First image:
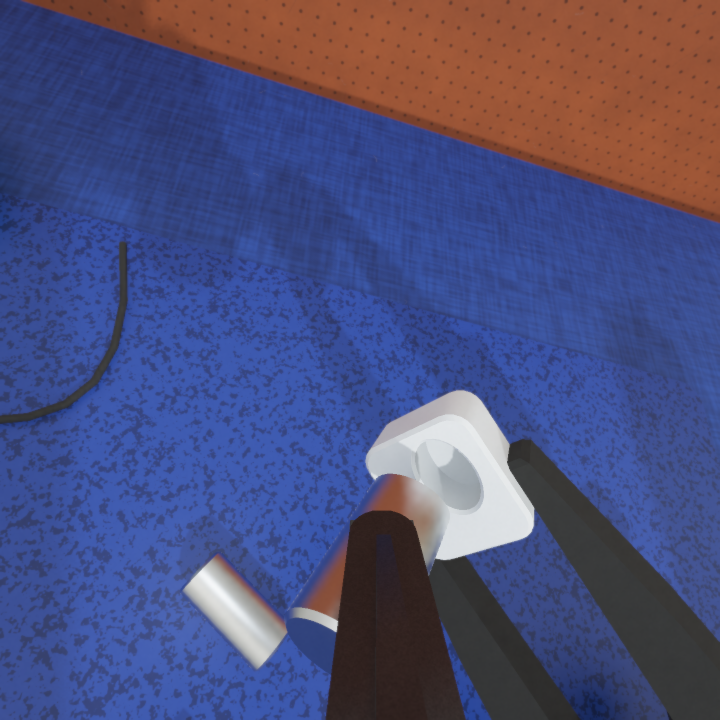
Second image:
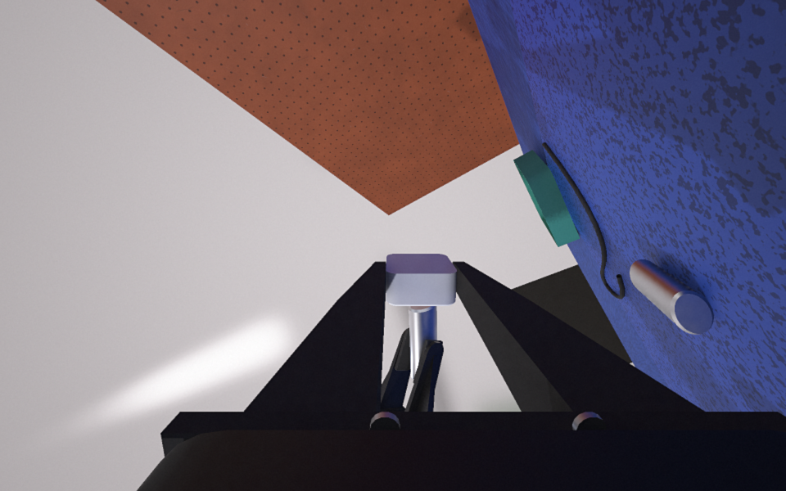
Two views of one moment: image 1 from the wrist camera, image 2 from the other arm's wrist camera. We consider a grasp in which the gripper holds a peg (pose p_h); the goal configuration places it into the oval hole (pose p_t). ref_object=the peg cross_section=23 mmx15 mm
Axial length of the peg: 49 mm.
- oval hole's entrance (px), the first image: (446, 477)
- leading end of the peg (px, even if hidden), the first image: (411, 498)
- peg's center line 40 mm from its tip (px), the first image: (351, 615)
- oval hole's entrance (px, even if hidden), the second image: (411, 289)
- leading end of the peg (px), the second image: (422, 303)
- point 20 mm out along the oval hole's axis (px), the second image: (411, 320)
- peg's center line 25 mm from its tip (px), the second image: (423, 339)
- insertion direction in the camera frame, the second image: [0.00, -0.98, -0.21]
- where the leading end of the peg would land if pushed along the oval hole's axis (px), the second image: (423, 287)
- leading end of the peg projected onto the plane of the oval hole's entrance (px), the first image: (420, 478)
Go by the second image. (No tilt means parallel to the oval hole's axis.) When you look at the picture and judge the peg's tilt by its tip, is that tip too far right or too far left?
The tip is too far left.
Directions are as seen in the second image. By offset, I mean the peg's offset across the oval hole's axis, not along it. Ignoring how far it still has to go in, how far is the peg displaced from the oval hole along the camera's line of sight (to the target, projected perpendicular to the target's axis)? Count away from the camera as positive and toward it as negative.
+3.4 mm
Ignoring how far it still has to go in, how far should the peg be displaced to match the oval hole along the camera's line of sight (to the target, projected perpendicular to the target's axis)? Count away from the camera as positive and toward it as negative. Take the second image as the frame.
-3.4 mm
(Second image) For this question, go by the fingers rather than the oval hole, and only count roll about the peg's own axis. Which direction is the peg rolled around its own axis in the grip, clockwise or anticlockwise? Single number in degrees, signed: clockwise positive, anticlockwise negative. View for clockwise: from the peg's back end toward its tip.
16
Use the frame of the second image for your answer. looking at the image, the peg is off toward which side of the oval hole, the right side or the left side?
the right side
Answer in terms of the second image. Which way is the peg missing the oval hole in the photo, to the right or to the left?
It's missing it to the right.
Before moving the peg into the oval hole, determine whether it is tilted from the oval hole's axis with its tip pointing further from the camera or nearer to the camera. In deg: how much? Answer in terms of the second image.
nearer, 1°
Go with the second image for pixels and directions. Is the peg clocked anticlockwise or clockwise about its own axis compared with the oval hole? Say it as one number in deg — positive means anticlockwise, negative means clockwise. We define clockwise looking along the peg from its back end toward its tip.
37
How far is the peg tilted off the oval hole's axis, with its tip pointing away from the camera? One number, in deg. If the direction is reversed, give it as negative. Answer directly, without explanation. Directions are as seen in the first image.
-1
